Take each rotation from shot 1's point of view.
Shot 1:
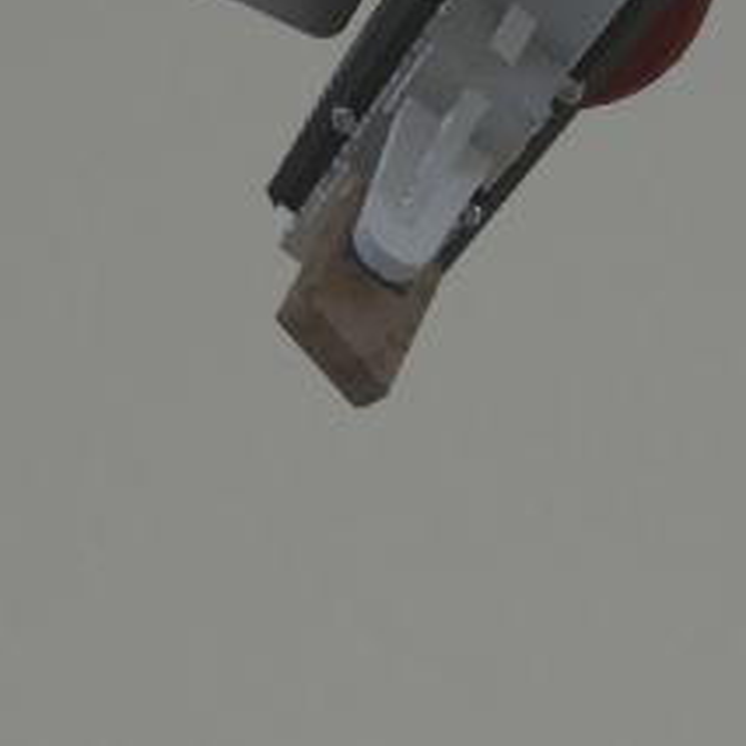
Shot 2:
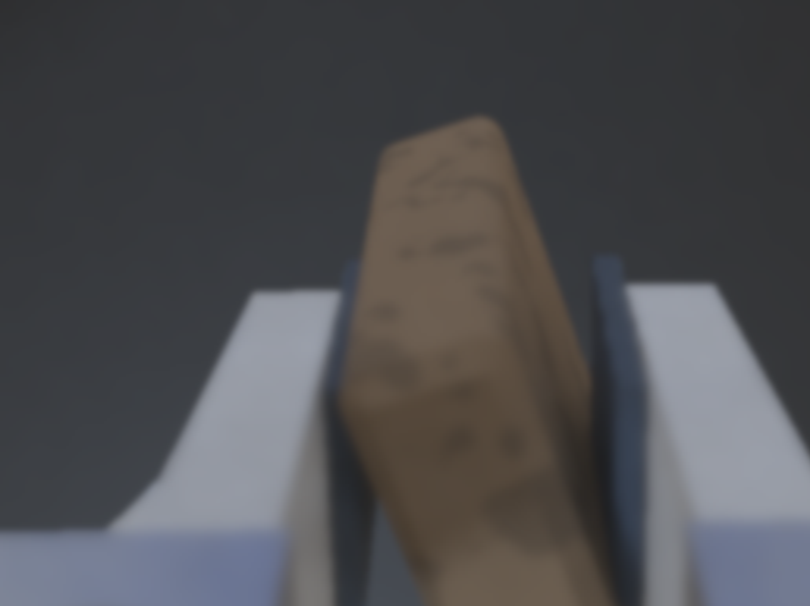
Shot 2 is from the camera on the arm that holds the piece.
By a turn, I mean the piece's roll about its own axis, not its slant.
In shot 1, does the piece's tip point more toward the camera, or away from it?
Toward
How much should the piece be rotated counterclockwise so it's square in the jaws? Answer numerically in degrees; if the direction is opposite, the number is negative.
18
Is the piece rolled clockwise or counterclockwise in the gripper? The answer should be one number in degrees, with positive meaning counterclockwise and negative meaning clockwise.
-18
